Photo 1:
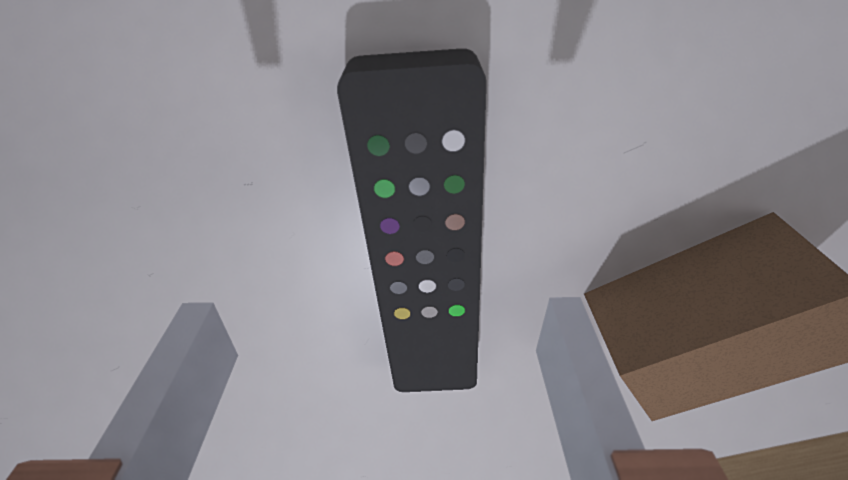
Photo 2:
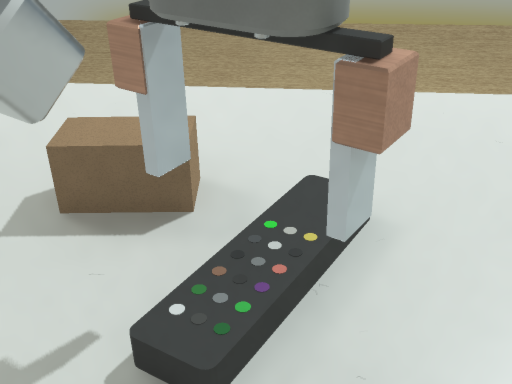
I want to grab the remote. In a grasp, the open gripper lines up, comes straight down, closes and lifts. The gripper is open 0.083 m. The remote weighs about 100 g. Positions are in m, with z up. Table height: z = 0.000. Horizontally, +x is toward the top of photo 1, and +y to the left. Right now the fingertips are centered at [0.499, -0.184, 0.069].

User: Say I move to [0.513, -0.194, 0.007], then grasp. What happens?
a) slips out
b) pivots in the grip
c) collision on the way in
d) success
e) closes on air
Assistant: d
